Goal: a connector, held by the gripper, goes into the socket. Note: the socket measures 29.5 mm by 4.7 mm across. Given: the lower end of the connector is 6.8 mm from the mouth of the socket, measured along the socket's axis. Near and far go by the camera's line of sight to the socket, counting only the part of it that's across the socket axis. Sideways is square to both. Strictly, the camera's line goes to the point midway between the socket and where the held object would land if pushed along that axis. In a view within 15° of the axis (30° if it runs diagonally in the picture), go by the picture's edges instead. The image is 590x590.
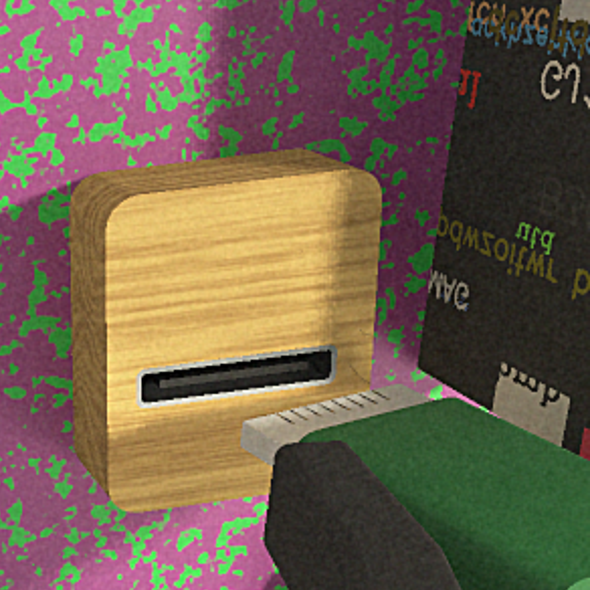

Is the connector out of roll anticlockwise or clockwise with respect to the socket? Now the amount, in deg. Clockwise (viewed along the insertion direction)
2° clockwise

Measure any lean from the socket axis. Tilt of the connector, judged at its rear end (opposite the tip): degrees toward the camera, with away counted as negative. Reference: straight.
-14°

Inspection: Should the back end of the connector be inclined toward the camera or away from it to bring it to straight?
The back end should be inclined 14° toward the camera.

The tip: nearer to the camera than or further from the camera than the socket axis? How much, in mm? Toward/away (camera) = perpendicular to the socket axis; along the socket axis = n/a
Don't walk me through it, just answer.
10.4 mm further
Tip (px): (320, 413)
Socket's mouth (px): (236, 376)
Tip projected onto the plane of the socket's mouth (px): (298, 397)
